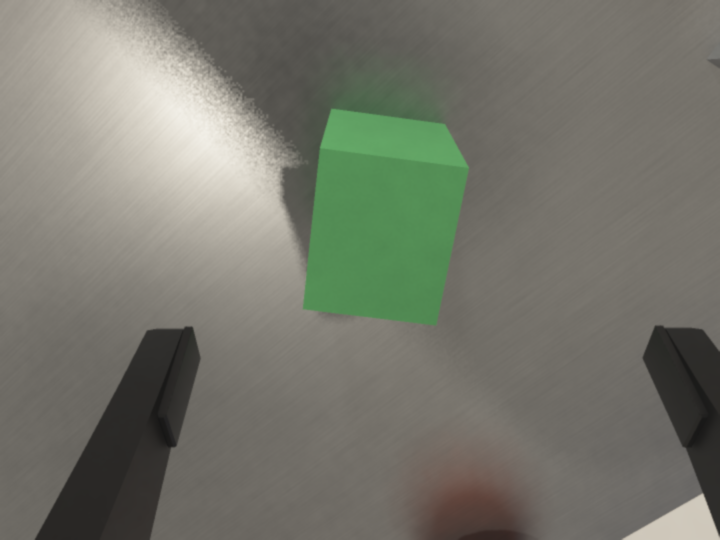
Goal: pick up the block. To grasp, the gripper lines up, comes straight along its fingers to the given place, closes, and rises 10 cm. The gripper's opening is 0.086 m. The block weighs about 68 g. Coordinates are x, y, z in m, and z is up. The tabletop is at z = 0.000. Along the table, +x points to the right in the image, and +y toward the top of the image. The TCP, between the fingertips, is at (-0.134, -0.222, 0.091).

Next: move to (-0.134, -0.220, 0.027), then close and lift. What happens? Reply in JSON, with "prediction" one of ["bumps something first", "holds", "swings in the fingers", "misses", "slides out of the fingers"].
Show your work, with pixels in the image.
Open fingertips: (252, 220) and (558, 218)
Their height above the table: 0.027 m
Way in: clear.
The fingers overlap it by 0.026 m from their tips.
Width at the pads: 0.034 m
Once gripped, the pads press on it head-on.
Weight: about 68 g
Center of mass: (379, 208)
The pads can hold that.
Answer: {"prediction": "holds"}

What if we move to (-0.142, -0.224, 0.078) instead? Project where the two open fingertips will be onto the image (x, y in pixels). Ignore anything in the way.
(177, 321) and (584, 320)

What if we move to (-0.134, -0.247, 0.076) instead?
(224, 404) and (602, 404)

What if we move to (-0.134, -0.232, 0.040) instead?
(246, 277) and (565, 276)
